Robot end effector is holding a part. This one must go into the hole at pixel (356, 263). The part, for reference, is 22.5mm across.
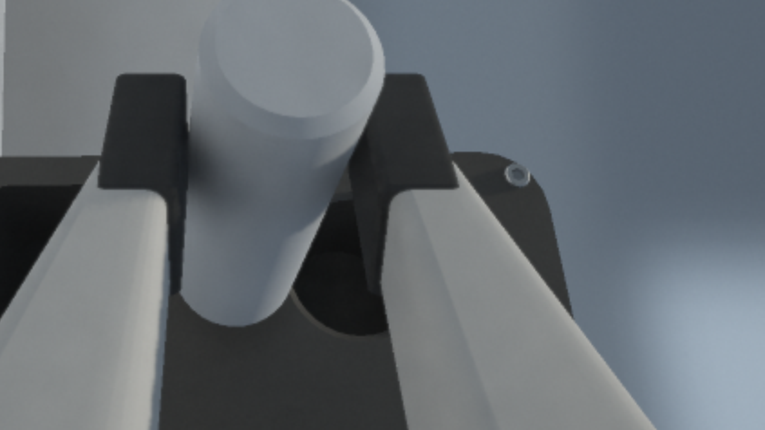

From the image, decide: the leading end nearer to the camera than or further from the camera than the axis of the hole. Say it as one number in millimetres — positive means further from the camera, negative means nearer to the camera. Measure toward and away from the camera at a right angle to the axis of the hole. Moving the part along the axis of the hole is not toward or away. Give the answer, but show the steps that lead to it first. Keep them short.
Leading end at [232, 266], hole at [356, 263]
Gap along the axis ≈ 6.1 mm
Pushed straight in, it lands at [232, 275]
Its miss has a component of 41.0 px nearer to the camera
Scale that way ≈ 5.22 px/mm
Offset = 41.0 / 5.22 = 7.9 mm
Answer: -7.9

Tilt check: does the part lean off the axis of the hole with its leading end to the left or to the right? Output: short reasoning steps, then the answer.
Leading end at [232, 266]
50 mm back along its center line: [266, 146]
If it were straight, that would be at [231, 165]
The difference has a component of 29.2 px to the right
At about 7.11 px/mm, that's 29.2 / 7.11 = 4.1 mm
Its tail end leans asin(4.1 / 50) = 5° that way, so its leading end points to the left
Answer: left

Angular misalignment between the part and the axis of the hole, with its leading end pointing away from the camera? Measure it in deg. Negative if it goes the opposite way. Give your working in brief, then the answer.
If it were straight, the part would be seen about 16° from end-on
It's seen about 20° from end-on
Its tail end leans 20 - 16 = 4° further from the camera, so its leading end points nearer to the camera
Answer: -4
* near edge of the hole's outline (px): [345, 332]
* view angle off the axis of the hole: 17 degrees
